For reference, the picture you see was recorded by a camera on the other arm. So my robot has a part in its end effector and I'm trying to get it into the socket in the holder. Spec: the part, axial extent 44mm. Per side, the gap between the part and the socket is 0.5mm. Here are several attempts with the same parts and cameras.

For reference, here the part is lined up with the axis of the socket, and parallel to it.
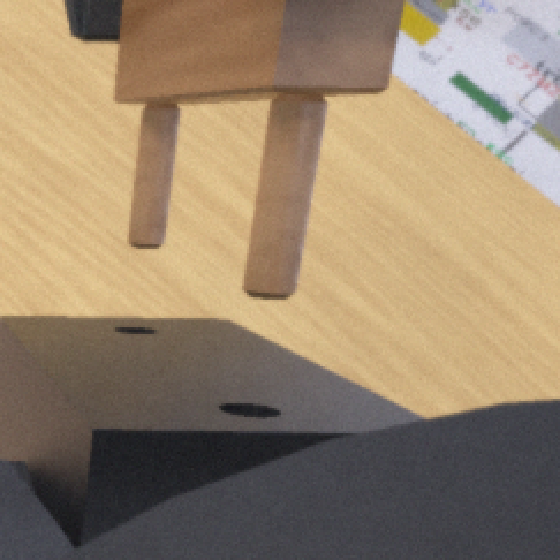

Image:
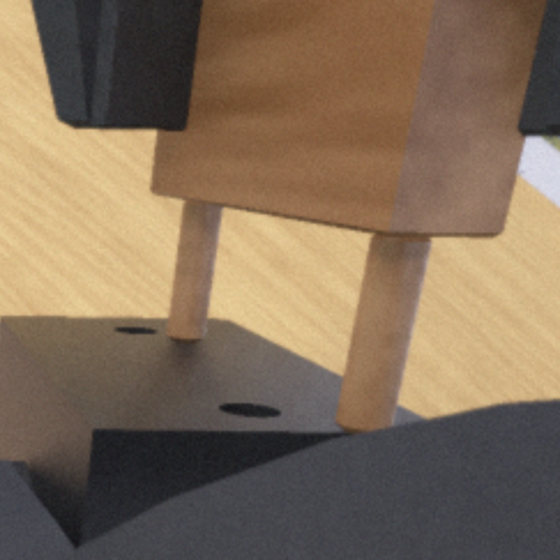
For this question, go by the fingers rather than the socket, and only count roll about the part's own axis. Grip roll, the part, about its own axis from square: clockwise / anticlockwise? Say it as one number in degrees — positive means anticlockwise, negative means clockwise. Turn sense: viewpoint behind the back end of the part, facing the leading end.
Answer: -27
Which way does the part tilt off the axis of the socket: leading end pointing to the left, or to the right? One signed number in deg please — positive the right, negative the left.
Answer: 0
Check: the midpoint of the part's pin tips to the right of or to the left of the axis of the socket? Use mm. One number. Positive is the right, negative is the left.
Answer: +7.4

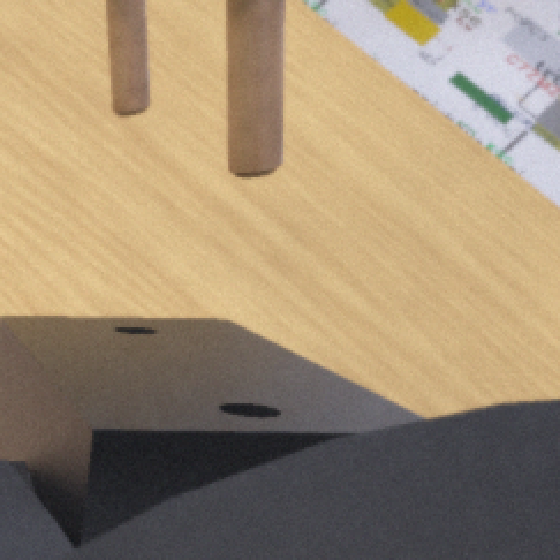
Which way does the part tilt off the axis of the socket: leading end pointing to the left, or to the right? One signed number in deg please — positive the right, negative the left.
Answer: +9
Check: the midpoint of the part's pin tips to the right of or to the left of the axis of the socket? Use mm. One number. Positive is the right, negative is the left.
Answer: -2.9

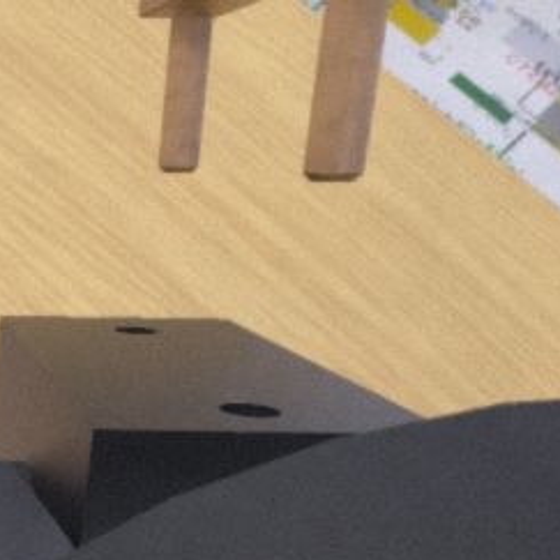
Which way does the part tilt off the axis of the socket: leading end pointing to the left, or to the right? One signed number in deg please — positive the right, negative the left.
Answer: +2
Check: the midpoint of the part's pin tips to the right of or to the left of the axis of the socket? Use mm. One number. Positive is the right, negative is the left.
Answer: +2.9

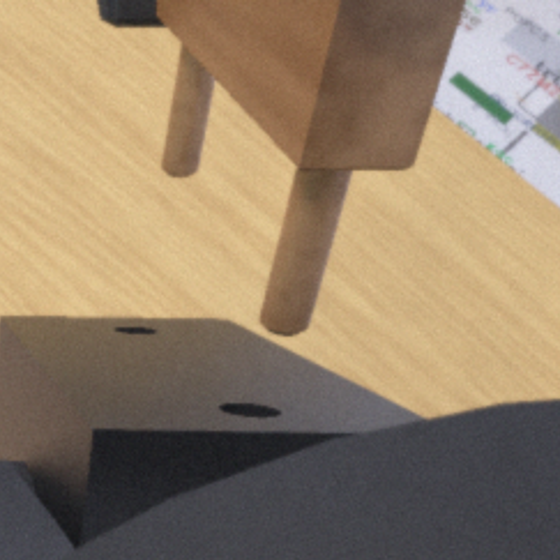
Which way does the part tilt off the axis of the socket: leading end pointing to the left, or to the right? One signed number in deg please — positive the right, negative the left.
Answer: -4
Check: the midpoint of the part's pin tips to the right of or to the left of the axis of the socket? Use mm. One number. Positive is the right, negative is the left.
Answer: +2.3

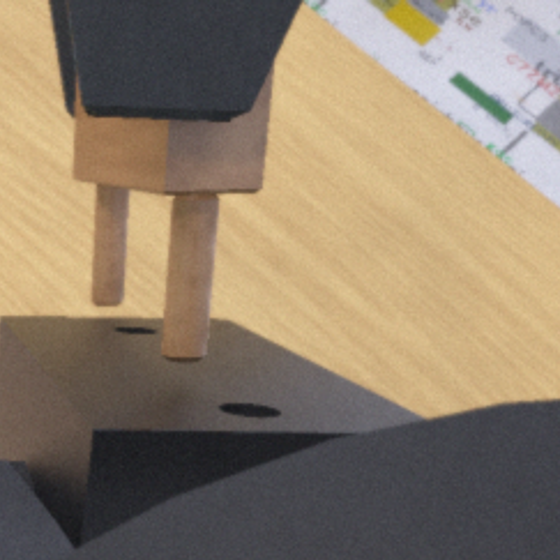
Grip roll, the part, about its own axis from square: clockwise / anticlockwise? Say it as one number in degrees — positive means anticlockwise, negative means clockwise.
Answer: +8
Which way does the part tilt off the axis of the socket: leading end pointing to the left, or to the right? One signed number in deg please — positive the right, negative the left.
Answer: +3
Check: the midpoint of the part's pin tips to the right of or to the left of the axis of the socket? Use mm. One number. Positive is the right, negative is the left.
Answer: -5.1

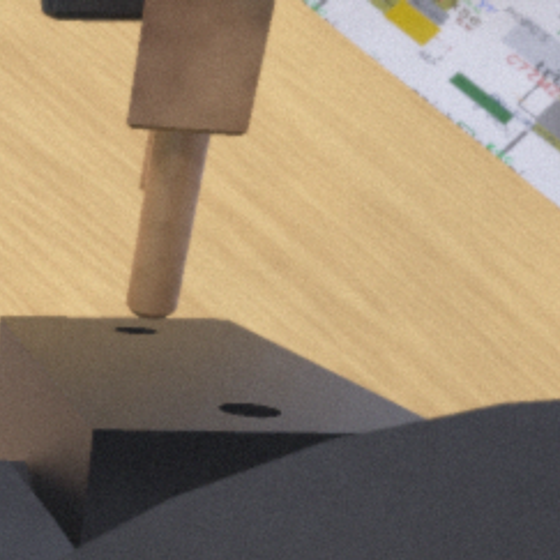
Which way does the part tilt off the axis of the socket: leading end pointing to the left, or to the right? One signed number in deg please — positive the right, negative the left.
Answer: -3
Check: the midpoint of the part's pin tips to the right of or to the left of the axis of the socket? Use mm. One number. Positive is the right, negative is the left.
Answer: -4.4

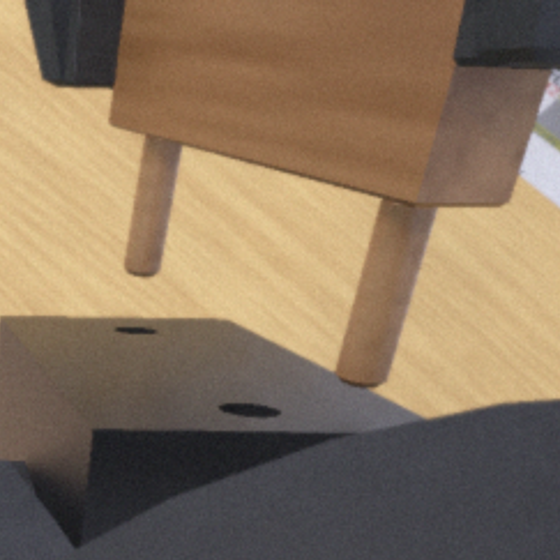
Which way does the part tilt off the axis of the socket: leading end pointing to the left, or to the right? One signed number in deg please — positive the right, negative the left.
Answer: -3
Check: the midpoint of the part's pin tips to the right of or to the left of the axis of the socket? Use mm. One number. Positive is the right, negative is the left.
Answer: +4.3
